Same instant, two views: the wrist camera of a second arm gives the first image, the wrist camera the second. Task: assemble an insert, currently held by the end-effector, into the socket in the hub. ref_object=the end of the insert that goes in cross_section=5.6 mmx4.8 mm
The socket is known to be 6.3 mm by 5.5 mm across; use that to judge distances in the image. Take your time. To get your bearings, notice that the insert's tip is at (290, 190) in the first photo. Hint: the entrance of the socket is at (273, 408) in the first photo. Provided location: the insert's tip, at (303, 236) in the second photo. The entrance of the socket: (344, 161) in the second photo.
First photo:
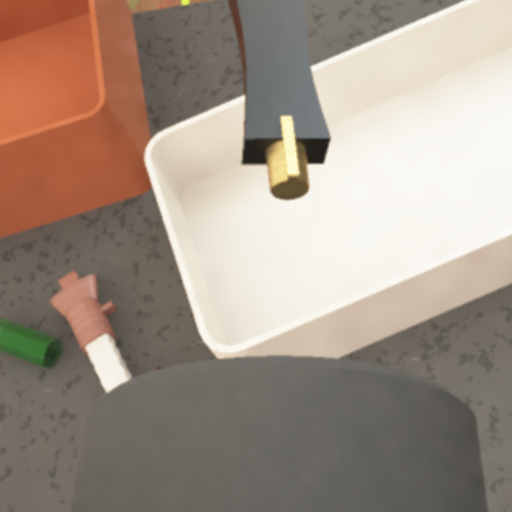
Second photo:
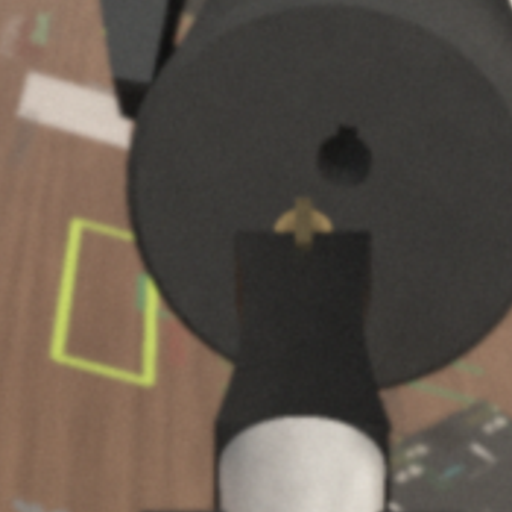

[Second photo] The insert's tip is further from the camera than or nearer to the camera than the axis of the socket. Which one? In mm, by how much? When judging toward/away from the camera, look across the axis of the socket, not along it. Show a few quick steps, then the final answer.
The second photo: leading end at (303, 236), socket at (344, 161)
The first photo: leading end at (290, 190), socket at (273, 408)
Let g be the gap along the axis, d the offset away from the second photo's camera, and s the offset to the right in the second photo
s ≈ -2.1 mm
In the second photo it looks 6.4 mm out along the axis: 0.34 g + 0.94 d + 0.02 s = 6.4
In the first photo it looks 25.0 mm out along the axis: 0.95 g - 0.3 d - 0.03 s = 25.0
Solving: g = 25.5 mm, d = -2.4 mm
So: nearer, 2.4 mm
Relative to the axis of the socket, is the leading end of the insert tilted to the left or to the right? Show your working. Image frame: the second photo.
Leading end at (303, 236)
30 mm back along its center line: (302, 434)
If it were straight, that would be at (258, 426)
The difference has a component of 44.3 px to the right
At about 16.26 px/mm, that's 44.3 / 16.26 = 2.7 mm
Its rear end leans asin(2.7 / 30) = 5° that way, so its leading end points to the left
So: left
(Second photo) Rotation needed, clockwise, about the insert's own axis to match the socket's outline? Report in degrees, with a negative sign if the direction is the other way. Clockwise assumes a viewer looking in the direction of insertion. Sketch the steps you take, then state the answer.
Across its leading end, its midline runs from (273, 235) to (333, 236)
Matched to the socket, that would run from (273, 232) to (333, 239)
So it's rolled about 6° anticlockwise
So: 6
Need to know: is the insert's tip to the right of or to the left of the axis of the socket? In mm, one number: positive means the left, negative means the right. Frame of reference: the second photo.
2.1
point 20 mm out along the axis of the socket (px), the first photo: (273, 240)
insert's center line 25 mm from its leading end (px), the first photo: (272, 34)
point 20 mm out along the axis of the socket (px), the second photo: (328, 242)
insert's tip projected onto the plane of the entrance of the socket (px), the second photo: (327, 133)
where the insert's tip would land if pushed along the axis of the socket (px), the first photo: (291, 401)
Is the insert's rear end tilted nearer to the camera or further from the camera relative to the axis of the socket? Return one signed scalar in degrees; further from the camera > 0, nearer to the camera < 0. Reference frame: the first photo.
0
